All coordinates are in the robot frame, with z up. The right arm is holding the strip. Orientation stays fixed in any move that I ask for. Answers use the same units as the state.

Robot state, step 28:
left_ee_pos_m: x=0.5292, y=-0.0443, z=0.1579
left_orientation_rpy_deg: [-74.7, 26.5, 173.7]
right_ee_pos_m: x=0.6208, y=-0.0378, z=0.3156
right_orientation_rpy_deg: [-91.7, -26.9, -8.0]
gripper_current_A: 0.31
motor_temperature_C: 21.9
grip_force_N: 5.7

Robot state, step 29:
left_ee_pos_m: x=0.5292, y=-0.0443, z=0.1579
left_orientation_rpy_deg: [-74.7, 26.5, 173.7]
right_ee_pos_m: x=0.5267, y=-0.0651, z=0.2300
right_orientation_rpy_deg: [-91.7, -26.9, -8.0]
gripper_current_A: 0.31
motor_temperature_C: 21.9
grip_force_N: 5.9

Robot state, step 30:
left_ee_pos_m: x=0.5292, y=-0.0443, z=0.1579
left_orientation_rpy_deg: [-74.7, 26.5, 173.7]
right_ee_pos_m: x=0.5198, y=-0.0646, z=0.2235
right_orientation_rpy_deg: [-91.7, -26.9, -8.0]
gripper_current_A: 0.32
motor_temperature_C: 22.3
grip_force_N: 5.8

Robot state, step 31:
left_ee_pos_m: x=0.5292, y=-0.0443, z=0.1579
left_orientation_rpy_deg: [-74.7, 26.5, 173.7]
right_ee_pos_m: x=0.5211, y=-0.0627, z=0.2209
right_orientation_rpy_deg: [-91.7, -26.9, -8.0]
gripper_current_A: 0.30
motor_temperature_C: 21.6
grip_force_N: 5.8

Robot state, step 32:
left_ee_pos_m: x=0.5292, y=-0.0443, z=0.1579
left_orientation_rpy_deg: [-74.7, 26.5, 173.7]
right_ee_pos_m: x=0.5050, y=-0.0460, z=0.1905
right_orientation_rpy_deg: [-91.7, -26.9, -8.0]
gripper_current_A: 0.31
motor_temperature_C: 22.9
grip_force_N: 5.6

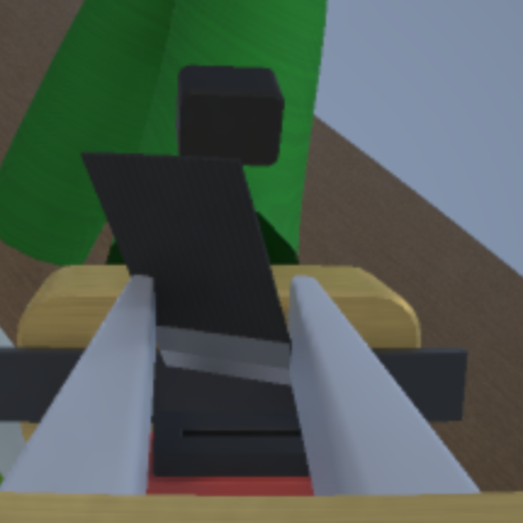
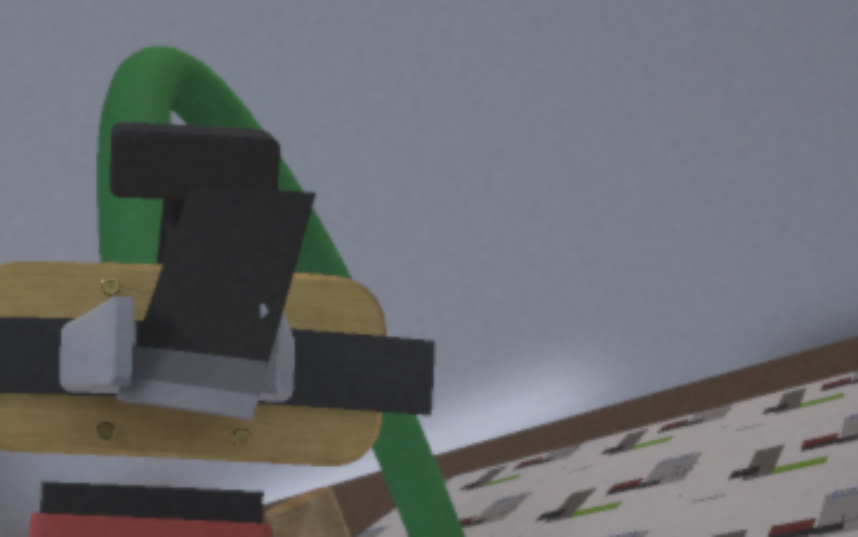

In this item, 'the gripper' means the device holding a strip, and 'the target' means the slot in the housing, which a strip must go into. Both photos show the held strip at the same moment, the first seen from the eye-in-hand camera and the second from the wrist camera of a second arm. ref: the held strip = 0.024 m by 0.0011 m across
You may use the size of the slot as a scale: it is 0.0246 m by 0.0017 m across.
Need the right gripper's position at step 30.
x=0.5198, y=-0.0646, z=0.2235
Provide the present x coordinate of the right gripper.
0.5050
